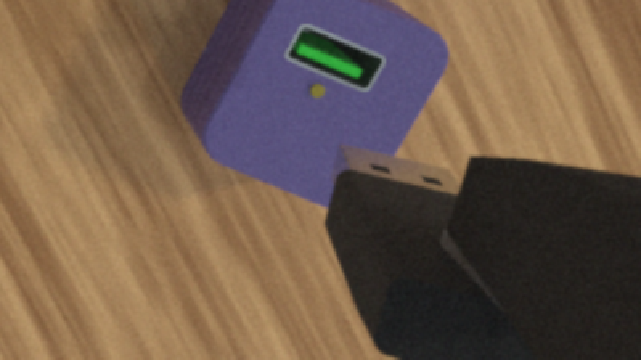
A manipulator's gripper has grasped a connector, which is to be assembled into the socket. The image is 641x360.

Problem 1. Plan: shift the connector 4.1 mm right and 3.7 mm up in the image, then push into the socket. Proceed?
Not yet. Tilt the connector's tail end 12.5° right and 4.2° down in the image, pivoting on its tip. Twist it 14.1° clockwise, as seen from its tail end. Then make that move, and slide it straight in.
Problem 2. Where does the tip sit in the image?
(389, 173)
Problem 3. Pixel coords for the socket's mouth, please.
(335, 57)
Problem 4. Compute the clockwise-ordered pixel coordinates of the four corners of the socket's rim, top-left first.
(303, 25), (383, 59), (366, 89), (286, 56)
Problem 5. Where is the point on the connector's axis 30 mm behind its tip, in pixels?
(466, 307)
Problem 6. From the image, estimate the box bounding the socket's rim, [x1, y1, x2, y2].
[286, 25, 383, 89]
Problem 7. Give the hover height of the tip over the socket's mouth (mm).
27.1 mm
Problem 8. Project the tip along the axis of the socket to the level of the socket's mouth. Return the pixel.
(302, 82)
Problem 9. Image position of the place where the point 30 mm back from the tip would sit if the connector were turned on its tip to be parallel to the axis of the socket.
(544, 336)
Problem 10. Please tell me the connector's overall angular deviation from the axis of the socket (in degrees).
13.2°
